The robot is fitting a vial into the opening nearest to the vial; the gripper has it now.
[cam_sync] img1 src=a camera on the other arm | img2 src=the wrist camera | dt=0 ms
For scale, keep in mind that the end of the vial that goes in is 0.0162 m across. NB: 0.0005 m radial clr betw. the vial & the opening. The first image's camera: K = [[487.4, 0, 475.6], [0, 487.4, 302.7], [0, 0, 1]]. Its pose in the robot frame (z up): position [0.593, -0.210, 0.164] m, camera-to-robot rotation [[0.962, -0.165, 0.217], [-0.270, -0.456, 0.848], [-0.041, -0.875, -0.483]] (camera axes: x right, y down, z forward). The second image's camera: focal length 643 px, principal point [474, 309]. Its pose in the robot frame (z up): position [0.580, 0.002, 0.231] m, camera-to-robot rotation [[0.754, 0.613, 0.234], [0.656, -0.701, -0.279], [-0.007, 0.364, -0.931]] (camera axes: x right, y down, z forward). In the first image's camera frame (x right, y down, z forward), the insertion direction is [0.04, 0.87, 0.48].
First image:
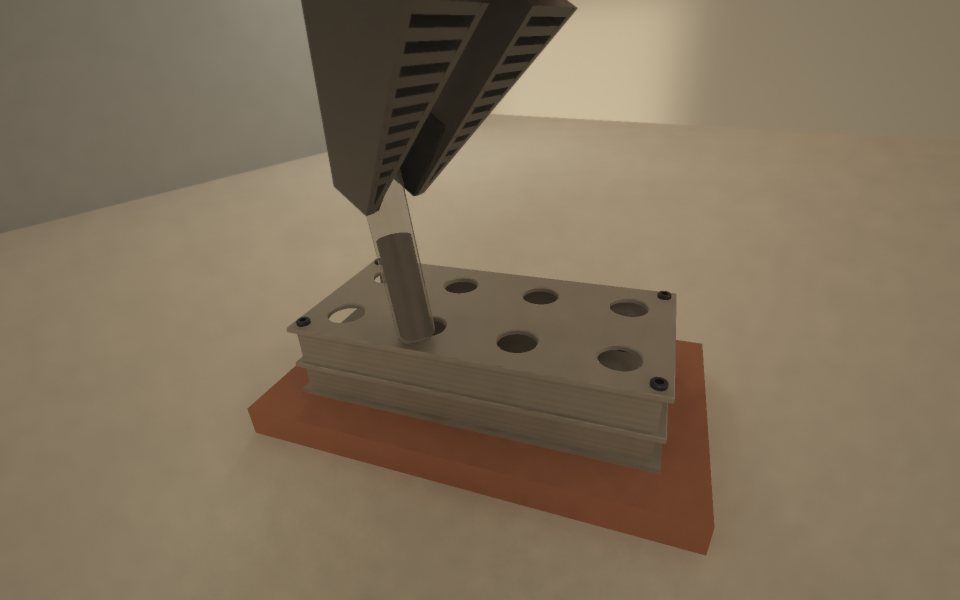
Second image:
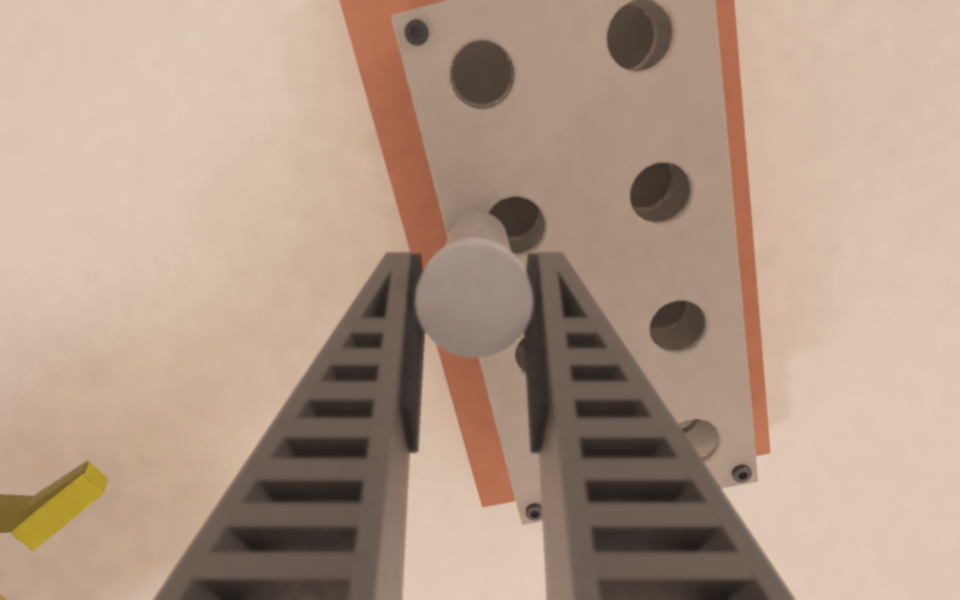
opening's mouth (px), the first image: [426, 325]
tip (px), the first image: [416, 334]
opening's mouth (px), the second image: [515, 226]
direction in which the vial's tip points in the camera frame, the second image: [0.02, -0.24, 0.97]
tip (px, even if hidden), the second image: [478, 240]
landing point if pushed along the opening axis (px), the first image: [417, 338]

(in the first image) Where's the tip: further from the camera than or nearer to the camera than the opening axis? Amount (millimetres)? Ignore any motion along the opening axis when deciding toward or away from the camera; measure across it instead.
9.9 mm nearer

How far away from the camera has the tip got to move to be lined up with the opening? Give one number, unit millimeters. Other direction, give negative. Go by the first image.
9.9
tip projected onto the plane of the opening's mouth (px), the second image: [478, 238]
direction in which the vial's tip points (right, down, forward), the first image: [0.16, 0.89, 0.42]
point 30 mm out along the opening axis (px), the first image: [420, 263]

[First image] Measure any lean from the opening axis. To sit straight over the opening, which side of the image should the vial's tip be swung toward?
Left
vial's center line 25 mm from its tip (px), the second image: [477, 253]

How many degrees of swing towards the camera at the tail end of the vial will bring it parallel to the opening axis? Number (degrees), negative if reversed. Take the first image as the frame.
5

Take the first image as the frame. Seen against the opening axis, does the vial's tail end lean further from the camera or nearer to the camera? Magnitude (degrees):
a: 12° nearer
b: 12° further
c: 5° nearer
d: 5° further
d
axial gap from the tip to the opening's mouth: 2.0 mm
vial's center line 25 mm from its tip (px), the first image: [404, 280]

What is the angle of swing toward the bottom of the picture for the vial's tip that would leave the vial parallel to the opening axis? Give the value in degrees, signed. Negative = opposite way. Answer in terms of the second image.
-8

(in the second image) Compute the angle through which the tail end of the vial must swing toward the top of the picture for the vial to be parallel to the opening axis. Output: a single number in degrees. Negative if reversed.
-8
